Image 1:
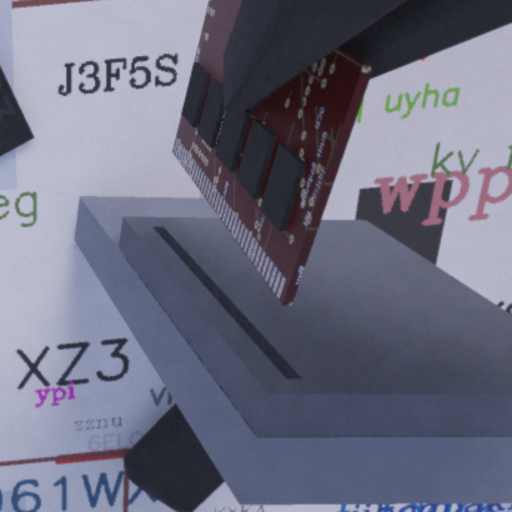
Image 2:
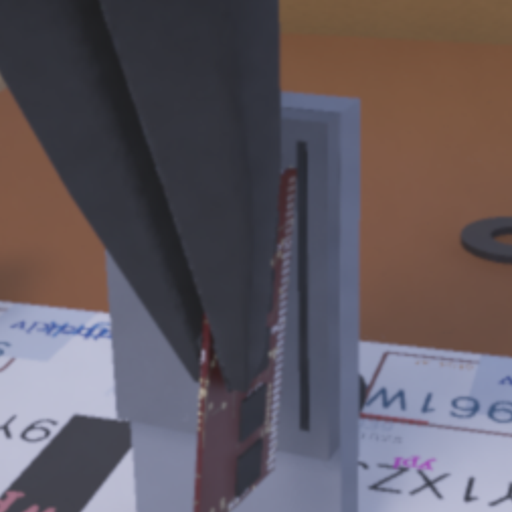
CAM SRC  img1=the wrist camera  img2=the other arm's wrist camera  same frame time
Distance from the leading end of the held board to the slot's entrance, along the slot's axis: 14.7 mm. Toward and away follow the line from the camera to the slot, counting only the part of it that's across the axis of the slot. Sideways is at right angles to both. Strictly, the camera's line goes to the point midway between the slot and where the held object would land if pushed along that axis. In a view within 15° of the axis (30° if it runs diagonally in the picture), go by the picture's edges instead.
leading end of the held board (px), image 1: (221, 216)
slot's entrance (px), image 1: (213, 288)
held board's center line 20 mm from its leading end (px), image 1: (249, 115)
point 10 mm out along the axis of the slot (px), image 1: (223, 242)
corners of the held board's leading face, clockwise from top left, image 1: (173, 155), (180, 155), (287, 302), (278, 301)
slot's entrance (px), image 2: (303, 291)
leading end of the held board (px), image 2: (282, 323)
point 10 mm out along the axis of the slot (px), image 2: (287, 307)
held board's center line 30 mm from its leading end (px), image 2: (221, 368)
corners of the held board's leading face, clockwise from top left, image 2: (290, 173), (296, 175), (275, 462), (269, 461)
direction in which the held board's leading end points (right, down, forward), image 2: [0.41, -0.21, 0.89]
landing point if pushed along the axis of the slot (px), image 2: (305, 299)
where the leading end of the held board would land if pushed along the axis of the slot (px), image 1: (207, 285)

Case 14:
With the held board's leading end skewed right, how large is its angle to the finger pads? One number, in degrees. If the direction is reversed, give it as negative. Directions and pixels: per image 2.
5

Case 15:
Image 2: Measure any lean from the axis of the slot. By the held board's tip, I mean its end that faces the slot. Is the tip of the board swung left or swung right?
It's swung right.

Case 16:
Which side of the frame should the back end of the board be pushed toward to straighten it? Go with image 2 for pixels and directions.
Right

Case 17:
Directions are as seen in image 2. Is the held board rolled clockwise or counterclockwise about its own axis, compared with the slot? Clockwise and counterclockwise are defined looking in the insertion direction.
clockwise

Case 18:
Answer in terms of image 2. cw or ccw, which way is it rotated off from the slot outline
cw

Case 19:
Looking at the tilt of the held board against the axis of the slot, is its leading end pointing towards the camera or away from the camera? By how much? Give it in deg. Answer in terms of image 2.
away, 2 deg

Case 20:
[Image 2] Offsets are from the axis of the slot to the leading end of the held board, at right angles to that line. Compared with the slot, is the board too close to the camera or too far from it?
Too far

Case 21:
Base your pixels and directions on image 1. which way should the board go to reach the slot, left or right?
right

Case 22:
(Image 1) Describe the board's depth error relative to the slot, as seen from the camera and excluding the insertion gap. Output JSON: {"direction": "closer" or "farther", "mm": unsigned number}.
{"direction": "farther", "mm": 1.4}

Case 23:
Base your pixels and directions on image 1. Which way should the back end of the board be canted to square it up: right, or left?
It should be canted left.
